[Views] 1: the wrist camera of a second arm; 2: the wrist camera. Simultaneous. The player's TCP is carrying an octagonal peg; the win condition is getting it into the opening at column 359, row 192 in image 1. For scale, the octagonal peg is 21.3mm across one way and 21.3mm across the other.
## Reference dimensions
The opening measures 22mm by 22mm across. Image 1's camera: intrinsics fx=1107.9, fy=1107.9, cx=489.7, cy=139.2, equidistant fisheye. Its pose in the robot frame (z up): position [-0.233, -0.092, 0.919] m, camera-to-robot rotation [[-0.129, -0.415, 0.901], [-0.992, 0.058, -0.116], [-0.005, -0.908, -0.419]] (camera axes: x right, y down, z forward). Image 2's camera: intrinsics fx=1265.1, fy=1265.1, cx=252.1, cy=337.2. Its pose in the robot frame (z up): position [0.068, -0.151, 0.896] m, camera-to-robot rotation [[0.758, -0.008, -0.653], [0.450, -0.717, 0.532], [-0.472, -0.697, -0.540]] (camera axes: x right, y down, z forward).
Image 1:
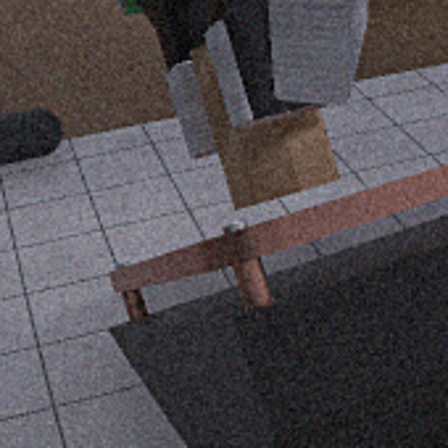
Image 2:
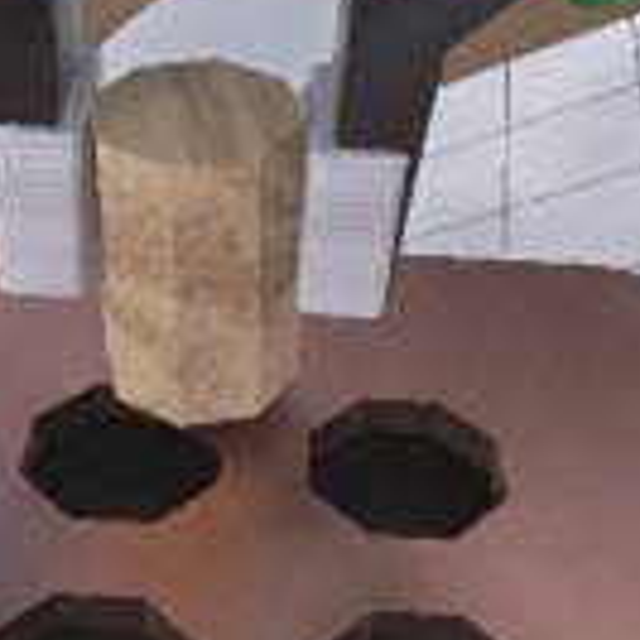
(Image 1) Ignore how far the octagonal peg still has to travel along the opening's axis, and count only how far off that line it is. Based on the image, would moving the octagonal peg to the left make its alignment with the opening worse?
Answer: Yes

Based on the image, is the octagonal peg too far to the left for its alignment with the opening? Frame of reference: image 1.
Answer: Yes

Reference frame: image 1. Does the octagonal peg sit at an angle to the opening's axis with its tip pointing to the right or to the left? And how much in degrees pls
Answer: Left, 1°

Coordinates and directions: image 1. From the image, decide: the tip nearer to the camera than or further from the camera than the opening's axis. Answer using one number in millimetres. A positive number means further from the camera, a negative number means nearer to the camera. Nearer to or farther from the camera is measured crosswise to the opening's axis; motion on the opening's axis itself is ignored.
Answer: 2.8

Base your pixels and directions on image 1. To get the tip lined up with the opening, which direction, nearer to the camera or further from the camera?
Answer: Nearer
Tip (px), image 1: (288, 194)
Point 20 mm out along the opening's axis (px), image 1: (329, 97)
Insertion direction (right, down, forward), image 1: [0.30, 0.95, -0.01]
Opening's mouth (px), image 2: (123, 449)
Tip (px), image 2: (201, 360)
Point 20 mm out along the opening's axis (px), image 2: (119, 308)
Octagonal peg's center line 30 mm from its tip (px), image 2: (196, 135)
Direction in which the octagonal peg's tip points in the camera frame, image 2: [-0.01, 0.78, 0.63]
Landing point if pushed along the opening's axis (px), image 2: (201, 385)
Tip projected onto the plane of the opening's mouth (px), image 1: (294, 213)
